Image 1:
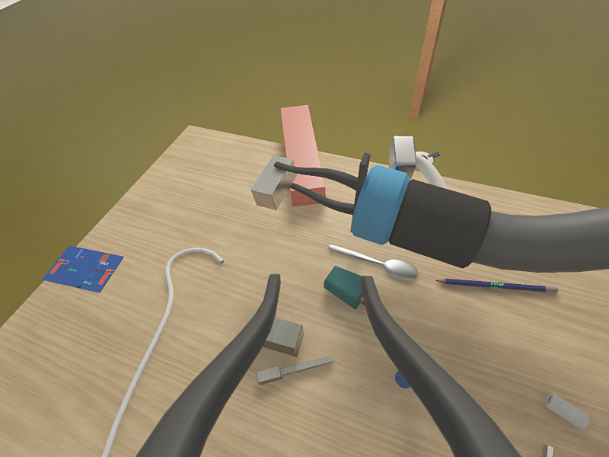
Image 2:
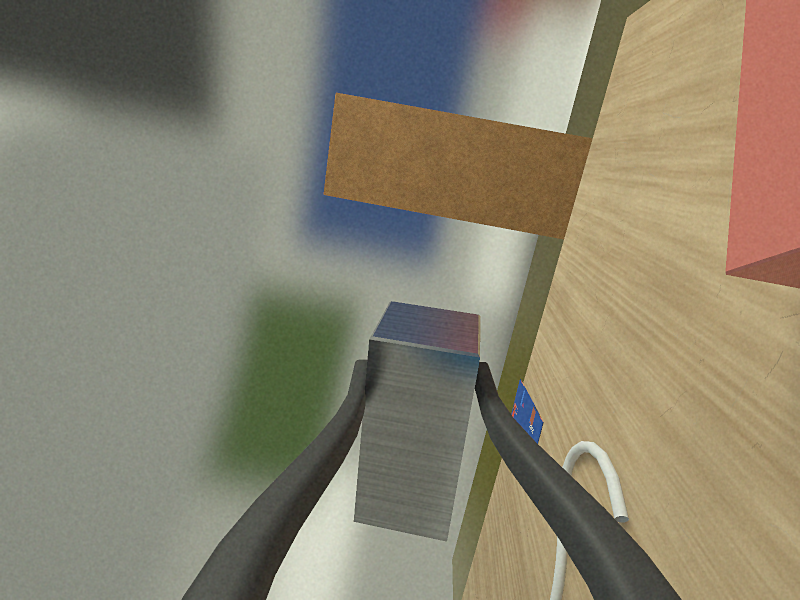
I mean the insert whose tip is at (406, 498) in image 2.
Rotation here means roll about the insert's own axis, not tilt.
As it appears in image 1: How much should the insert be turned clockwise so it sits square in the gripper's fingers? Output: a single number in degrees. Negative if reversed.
8
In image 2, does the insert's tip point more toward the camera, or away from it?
Away
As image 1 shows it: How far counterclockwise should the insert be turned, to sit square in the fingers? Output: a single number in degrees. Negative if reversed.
-8
